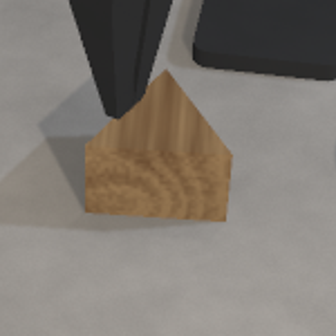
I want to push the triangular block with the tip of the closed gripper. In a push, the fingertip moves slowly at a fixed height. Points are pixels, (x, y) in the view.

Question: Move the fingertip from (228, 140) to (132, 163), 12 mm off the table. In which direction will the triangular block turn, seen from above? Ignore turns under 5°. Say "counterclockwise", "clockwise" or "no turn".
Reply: counterclockwise
